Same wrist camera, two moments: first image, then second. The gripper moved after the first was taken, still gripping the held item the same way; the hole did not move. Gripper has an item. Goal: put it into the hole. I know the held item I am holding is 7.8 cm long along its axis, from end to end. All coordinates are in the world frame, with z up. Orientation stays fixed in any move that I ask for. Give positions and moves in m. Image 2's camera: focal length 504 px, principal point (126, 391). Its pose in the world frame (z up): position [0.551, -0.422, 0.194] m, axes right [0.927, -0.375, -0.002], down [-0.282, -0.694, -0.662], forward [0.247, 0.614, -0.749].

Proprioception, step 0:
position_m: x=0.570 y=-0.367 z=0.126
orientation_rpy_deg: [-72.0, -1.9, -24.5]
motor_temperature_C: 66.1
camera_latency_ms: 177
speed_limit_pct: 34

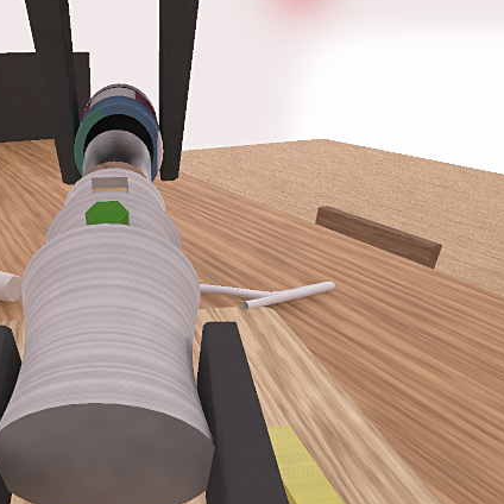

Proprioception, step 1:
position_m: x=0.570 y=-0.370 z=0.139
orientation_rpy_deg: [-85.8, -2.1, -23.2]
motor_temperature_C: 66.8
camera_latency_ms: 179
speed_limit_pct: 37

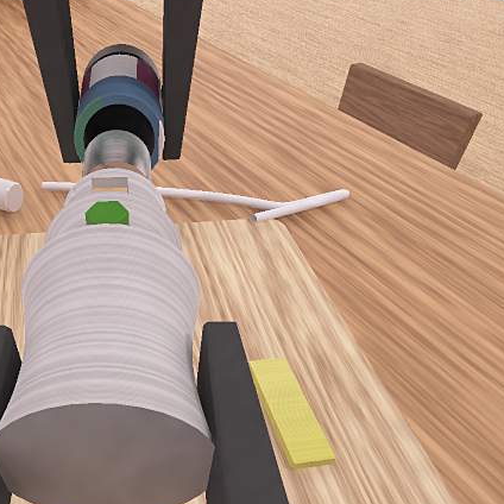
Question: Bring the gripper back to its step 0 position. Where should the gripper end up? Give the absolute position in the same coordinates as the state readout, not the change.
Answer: x=0.570 y=-0.367 z=0.126

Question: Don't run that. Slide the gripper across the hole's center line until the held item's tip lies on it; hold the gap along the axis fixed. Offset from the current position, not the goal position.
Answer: x=0.000 y=0.000 z=-0.001

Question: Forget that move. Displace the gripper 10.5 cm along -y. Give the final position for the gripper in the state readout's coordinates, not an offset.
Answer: x=0.570 y=-0.475 z=0.139
